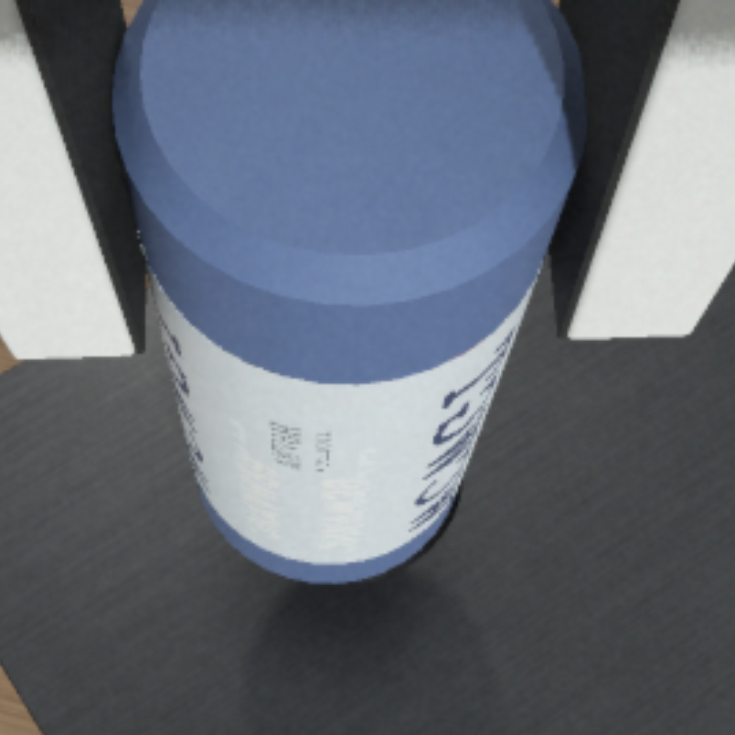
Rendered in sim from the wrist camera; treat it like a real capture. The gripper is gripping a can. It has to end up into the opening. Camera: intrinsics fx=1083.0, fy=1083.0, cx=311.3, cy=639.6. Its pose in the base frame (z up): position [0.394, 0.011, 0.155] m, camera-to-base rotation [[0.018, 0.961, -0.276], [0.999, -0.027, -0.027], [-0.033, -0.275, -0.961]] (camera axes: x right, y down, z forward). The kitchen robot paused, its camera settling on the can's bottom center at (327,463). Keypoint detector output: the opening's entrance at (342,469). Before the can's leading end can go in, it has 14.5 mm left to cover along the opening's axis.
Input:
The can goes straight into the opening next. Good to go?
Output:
No. Tilt the can's tail end 3° to the left, pivoting on its bottom. Move the can 2 mm to the right and 6 mm away from the viewer. Then push it straight in.
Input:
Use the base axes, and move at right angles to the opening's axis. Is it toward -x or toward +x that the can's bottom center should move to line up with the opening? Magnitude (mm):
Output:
6 mm -x
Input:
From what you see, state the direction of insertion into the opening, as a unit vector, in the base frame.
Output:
[0.00, 0.00, -1.00]
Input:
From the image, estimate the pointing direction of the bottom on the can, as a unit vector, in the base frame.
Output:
[-0.03, -0.05, -1.00]
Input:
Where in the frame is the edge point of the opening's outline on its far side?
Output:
(338,362)
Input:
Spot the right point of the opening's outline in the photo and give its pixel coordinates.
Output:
(463,465)
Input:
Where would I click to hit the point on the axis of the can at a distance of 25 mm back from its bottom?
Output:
(334,351)
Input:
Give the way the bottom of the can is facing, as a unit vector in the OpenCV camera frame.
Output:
[-0.01, 0.25, 0.97]
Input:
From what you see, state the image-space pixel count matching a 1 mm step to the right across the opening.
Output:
7.9
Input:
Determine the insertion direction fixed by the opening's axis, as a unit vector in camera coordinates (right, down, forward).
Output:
[0.03, 0.27, 0.96]
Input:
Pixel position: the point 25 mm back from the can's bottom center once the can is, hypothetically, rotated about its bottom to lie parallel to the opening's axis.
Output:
(321,344)
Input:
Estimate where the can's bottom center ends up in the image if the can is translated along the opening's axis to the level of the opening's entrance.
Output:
(329,513)
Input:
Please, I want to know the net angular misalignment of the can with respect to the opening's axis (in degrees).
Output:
3
